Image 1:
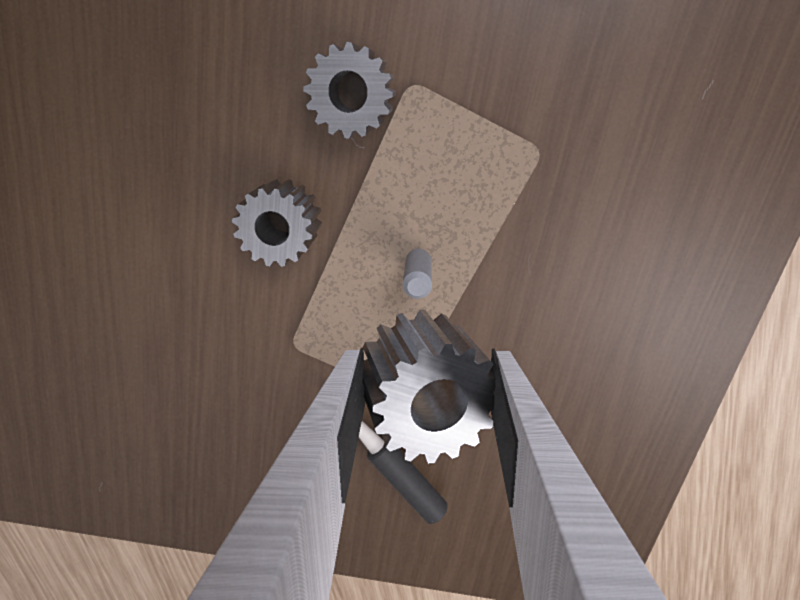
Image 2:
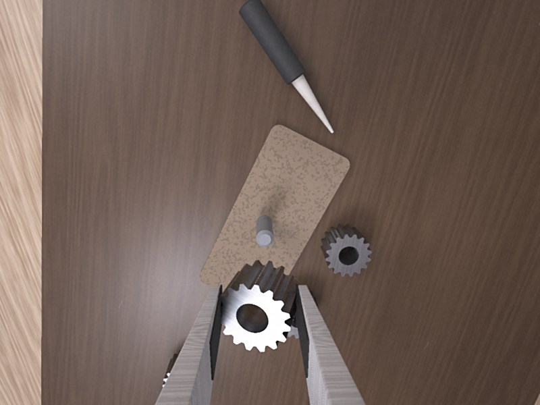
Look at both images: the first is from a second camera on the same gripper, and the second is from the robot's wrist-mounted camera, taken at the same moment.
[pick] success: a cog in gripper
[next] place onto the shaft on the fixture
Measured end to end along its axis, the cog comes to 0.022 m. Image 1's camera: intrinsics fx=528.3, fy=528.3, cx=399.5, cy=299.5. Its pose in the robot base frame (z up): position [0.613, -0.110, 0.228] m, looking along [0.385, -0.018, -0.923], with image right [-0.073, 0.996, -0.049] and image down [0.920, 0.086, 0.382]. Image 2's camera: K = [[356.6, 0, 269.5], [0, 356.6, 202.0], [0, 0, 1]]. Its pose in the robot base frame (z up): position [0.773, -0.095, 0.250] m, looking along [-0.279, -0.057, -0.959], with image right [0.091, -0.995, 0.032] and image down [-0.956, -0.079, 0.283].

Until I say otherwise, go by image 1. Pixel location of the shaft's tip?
[417, 287]

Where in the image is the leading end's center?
[415, 364]

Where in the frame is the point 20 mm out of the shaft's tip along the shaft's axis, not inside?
[416, 307]

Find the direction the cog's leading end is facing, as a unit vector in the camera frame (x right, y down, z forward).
[-0.24, -0.34, 0.91]

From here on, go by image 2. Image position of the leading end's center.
[266, 291]

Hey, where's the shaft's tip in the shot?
[265, 239]

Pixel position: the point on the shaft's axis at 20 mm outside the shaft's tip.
[265, 252]

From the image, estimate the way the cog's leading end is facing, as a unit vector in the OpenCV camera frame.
[0.26, -0.30, 0.92]

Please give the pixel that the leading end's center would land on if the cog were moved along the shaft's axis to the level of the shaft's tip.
[264, 240]

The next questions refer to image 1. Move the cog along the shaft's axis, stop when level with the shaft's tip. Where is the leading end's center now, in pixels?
[418, 285]

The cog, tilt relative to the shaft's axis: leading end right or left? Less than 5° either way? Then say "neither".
Left

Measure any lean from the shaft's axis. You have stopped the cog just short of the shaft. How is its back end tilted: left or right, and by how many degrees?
Right, 17°

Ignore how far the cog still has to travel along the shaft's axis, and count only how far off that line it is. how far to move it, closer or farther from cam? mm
farther, 0.8 mm
